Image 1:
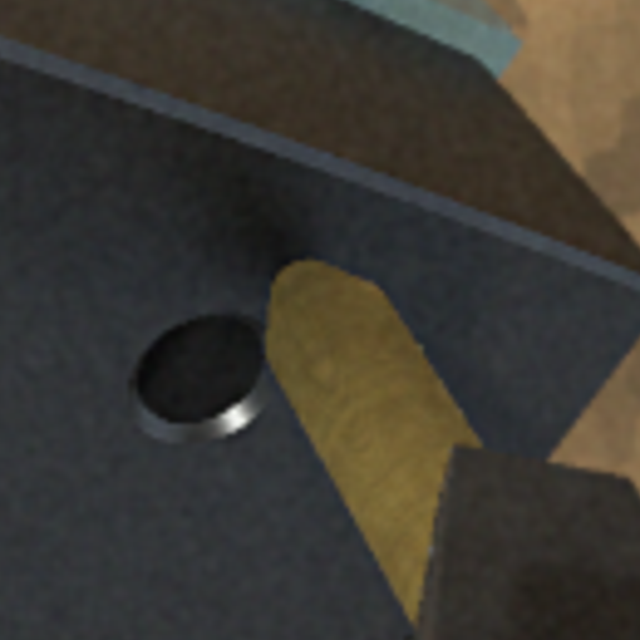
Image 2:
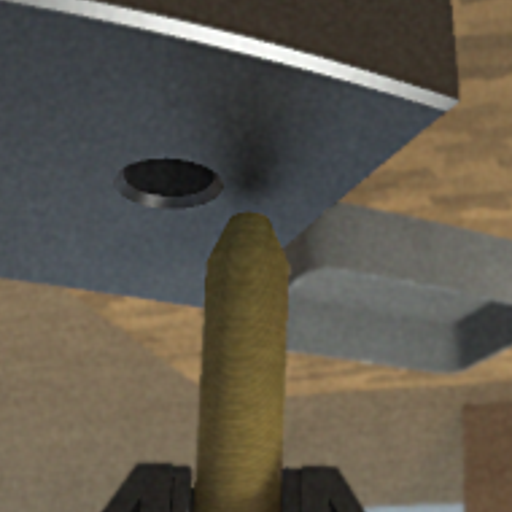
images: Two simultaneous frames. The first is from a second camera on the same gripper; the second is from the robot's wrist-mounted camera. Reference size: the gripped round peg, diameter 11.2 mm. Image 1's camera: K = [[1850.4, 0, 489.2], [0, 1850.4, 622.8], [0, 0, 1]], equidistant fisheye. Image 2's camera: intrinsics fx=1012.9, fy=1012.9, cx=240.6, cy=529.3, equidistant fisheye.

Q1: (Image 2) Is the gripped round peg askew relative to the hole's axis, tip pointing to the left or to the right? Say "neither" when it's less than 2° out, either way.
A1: neither

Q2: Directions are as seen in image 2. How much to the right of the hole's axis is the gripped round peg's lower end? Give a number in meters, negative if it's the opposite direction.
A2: 0.011

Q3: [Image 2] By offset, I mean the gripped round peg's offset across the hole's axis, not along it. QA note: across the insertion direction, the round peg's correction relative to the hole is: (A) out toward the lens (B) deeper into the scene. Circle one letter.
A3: A

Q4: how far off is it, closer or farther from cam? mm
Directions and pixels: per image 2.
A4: farther, 6 mm
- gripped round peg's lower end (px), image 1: (301, 286)
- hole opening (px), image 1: (205, 379)
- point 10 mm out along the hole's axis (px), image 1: (242, 450)
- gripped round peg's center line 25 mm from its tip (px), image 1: (415, 477)
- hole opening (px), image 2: (168, 184)
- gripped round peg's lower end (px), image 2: (249, 220)
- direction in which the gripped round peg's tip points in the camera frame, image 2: [0.04, -0.99, 0.15]
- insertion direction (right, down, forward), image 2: [0.02, -0.99, 0.15]
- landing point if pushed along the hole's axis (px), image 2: (249, 207)
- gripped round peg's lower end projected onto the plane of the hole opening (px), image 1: (293, 272)

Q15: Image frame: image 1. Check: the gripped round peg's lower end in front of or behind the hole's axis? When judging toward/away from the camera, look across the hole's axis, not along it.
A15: in front
